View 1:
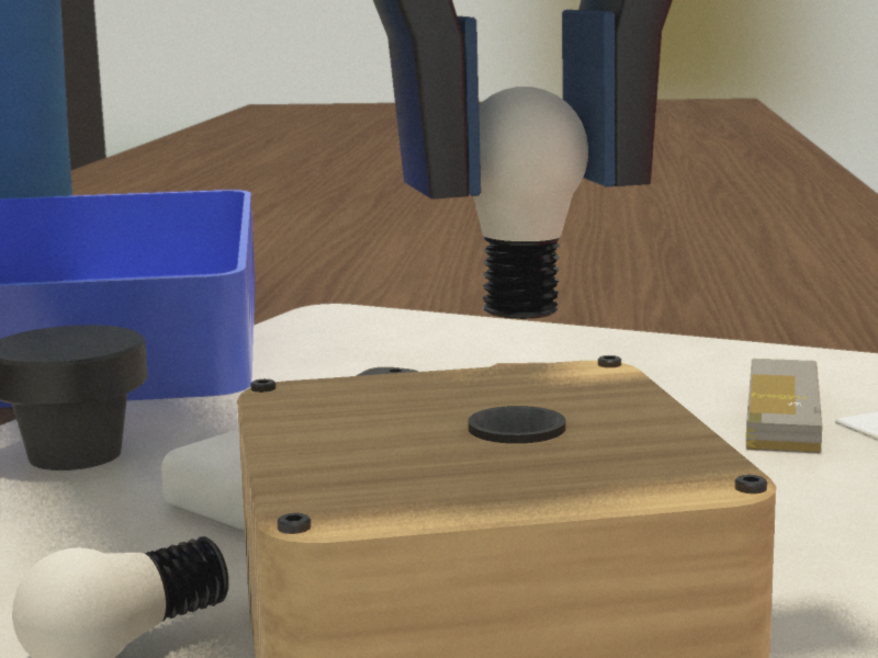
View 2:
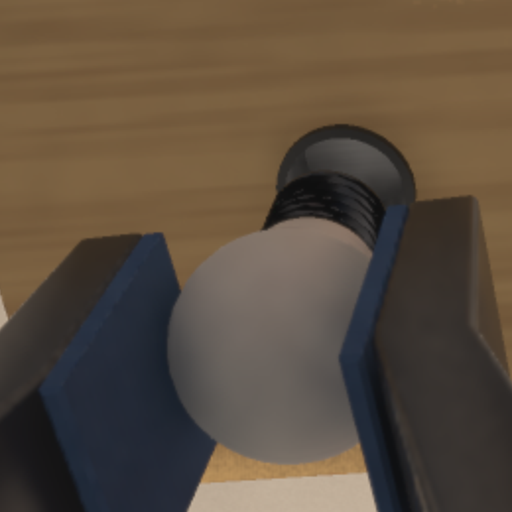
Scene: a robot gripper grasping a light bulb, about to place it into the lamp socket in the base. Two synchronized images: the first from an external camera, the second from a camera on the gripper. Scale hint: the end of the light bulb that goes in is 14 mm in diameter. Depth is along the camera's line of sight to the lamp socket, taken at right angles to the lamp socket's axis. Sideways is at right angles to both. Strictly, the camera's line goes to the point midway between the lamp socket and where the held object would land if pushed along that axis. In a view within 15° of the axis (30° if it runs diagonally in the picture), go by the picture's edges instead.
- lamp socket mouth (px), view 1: [516, 419]
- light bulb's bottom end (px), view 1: [520, 311]
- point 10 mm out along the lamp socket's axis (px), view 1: [516, 366]
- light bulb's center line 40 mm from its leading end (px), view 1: [524, 87]
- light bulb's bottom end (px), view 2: [330, 223]
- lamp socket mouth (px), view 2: [345, 194]
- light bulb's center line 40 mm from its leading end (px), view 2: [271, 407]
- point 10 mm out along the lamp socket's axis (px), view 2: [333, 226]
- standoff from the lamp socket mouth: 0.0192 m
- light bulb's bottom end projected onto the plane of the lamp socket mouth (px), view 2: [354, 161]
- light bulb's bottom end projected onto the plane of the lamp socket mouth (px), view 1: [521, 412]
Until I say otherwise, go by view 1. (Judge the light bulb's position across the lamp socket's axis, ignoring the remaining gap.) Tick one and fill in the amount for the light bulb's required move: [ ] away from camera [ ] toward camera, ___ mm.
Toward camera, 4.7 mm
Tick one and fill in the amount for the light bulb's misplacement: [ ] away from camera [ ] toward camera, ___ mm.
Away from camera, 4.7 mm
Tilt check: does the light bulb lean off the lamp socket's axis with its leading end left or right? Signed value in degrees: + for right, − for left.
-1.6
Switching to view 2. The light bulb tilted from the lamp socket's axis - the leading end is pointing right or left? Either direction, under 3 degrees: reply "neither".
neither
